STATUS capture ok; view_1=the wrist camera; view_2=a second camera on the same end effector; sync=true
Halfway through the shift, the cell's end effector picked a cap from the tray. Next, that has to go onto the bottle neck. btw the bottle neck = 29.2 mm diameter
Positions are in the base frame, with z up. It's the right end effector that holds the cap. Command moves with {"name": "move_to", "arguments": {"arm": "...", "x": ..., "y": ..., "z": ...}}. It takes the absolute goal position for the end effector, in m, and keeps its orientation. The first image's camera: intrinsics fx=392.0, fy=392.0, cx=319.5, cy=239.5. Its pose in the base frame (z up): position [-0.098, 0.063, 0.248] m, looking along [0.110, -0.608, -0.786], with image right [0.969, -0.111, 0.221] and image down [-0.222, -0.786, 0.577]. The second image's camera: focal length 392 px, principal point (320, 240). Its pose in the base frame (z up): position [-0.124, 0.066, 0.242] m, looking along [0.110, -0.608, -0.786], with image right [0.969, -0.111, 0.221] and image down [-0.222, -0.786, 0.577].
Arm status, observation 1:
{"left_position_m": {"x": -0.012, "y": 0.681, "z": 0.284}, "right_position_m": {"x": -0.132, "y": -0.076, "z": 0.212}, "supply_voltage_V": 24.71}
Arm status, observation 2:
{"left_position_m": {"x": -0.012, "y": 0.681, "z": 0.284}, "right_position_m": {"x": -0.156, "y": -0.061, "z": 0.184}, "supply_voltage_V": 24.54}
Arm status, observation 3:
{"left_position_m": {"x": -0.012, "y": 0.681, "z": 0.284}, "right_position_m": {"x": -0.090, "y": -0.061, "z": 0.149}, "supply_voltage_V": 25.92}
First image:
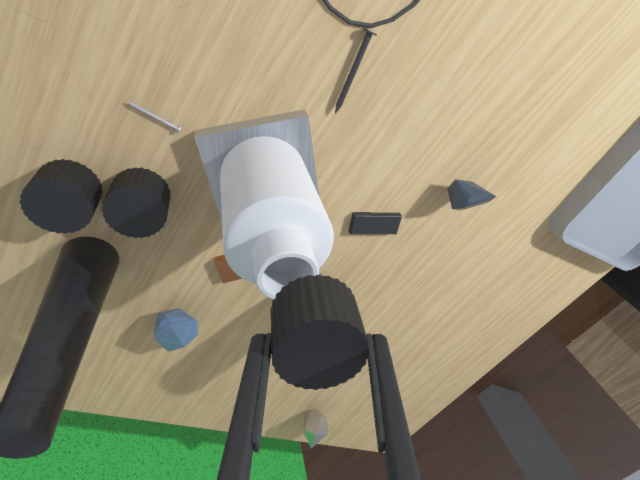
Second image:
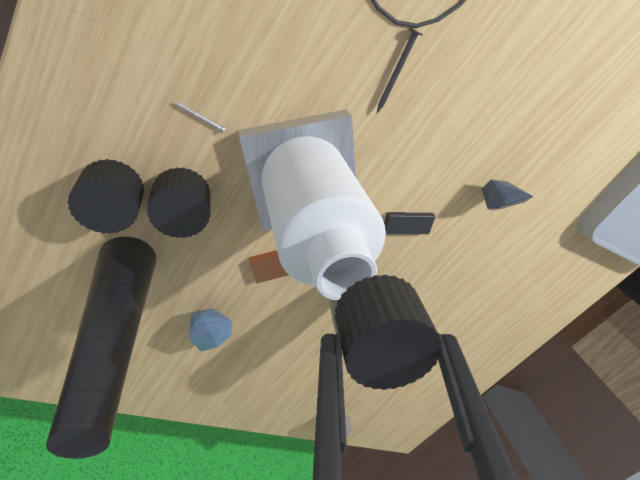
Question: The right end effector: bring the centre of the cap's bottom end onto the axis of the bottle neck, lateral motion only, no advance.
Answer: {"name": "move_to", "arguments": {"arm": "right", "x": -0.097, "y": -0.057, "z": 0.149}}
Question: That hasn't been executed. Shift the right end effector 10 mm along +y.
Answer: {"name": "move_to", "arguments": {"arm": "right", "x": -0.090, "y": -0.051, "z": 0.149}}
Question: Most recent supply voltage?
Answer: 25.92 V
